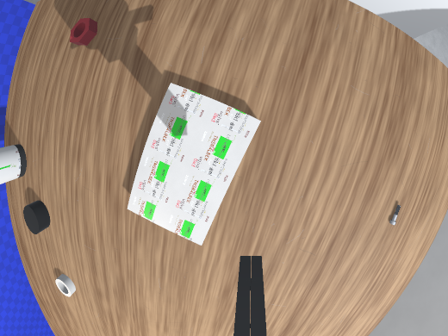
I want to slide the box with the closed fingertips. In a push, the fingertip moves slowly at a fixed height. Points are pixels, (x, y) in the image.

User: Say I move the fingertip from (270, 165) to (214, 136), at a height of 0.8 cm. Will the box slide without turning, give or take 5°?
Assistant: No
